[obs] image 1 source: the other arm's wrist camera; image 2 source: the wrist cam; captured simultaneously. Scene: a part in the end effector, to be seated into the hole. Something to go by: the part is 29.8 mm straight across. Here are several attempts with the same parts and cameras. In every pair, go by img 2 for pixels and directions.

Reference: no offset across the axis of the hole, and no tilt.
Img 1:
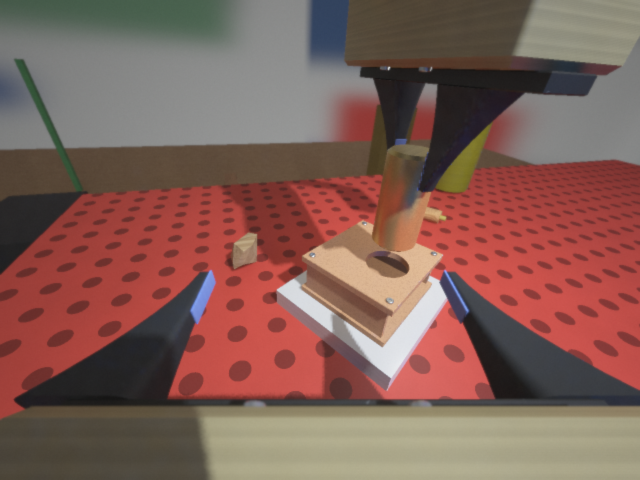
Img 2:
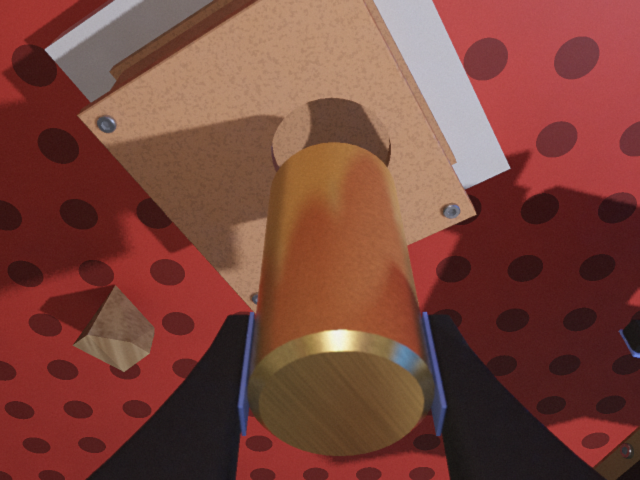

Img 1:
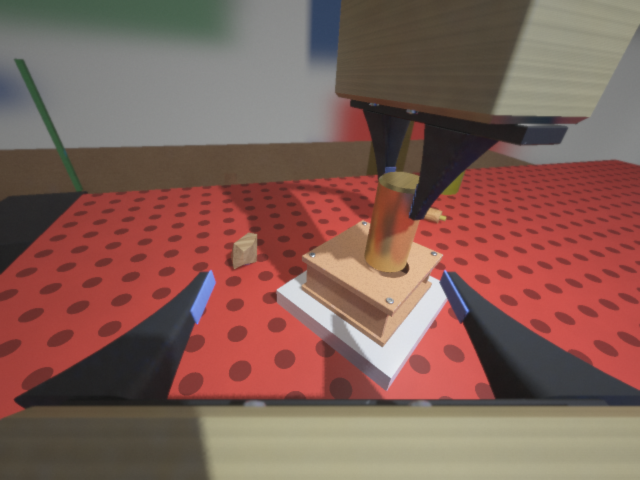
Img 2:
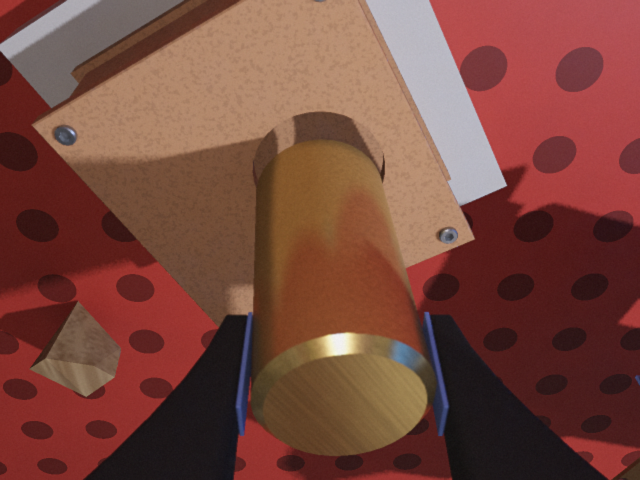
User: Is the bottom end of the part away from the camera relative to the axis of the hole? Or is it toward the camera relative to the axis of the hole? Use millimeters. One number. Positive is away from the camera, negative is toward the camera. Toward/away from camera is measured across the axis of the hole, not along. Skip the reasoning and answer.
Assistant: 3.1
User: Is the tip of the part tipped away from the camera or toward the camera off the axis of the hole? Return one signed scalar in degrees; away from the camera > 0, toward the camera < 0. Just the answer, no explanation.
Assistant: -1
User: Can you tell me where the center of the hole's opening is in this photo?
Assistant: (319, 172)

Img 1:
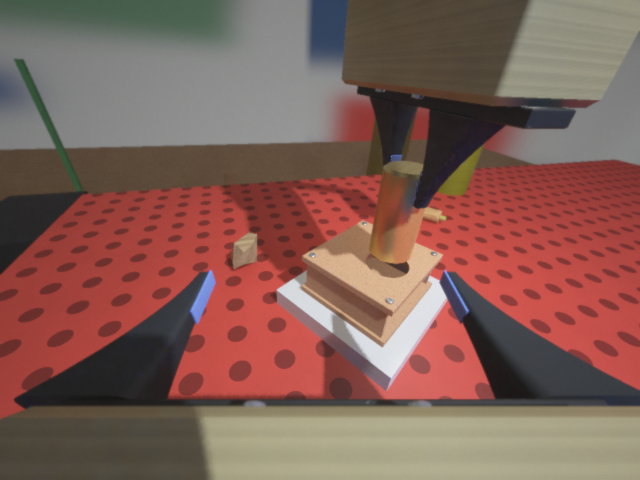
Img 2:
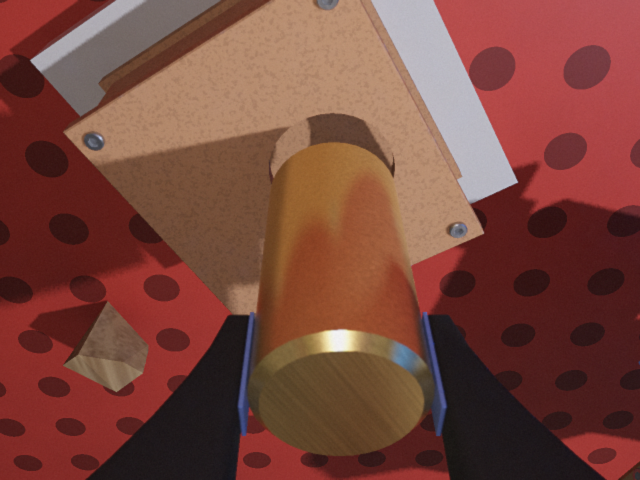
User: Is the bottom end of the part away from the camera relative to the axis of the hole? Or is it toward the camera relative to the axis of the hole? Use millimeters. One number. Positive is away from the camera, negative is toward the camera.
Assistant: 0.5
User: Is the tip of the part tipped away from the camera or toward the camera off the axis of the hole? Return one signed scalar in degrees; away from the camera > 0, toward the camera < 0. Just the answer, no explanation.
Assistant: 0
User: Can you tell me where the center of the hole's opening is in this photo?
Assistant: (331, 171)

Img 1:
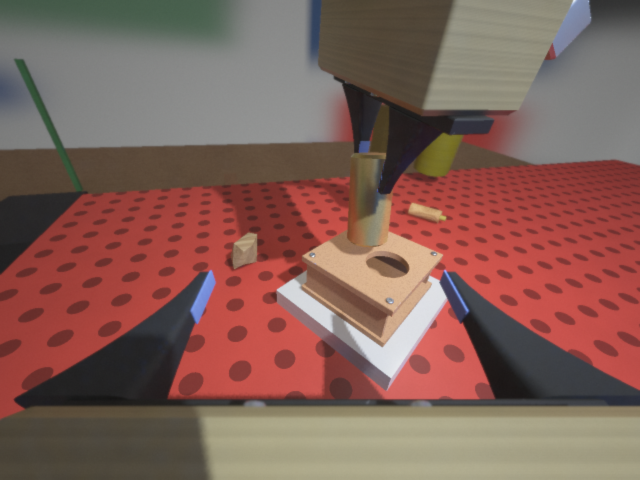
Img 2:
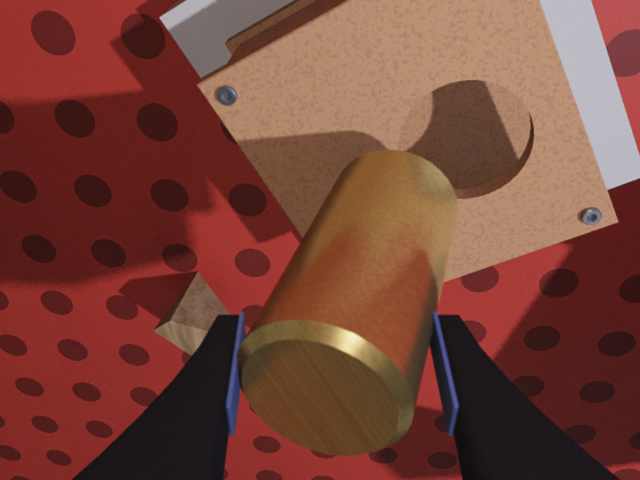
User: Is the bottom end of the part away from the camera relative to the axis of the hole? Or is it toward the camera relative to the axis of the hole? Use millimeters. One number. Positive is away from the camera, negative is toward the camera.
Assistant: 7.5
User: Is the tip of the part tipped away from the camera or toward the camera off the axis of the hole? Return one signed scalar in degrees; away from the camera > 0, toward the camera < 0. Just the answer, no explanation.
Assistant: 3
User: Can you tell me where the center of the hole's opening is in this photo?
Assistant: (465, 143)

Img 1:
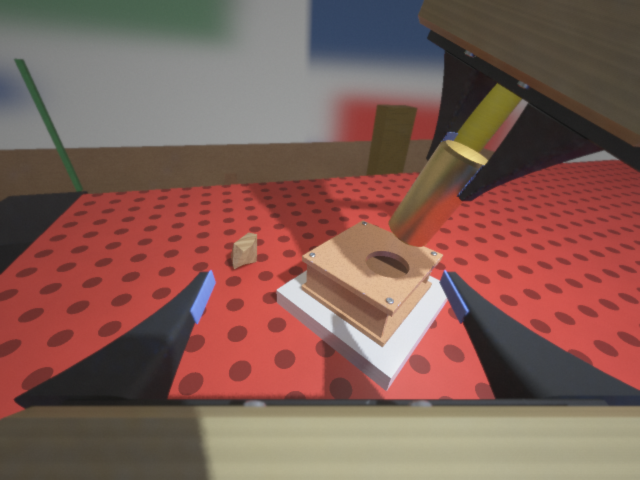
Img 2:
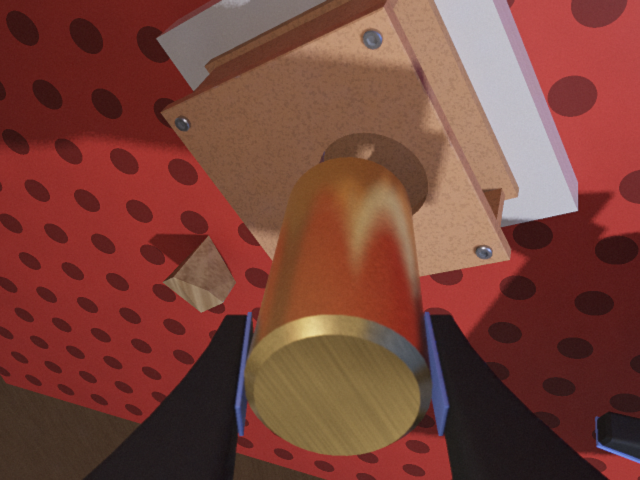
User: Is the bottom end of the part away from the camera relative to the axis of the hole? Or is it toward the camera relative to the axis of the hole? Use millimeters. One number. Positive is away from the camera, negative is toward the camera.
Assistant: -9.4
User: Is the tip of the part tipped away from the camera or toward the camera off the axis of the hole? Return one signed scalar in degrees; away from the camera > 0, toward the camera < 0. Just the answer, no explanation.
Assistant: 16
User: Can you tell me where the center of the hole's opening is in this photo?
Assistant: (372, 181)

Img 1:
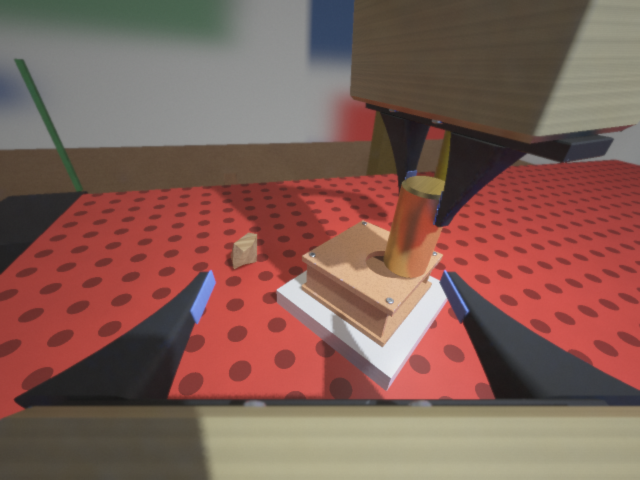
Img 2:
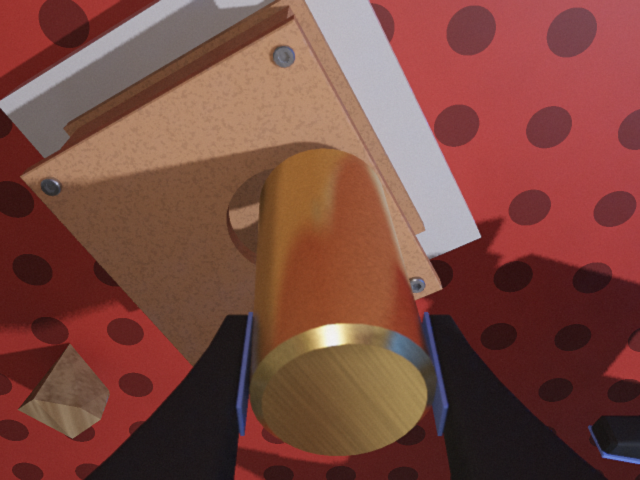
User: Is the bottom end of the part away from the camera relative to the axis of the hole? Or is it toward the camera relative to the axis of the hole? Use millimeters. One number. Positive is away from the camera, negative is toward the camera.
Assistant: -8.4
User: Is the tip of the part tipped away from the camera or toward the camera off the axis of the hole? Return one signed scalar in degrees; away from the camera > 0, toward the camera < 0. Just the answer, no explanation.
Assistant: -1
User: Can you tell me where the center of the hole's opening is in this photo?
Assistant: (289, 223)
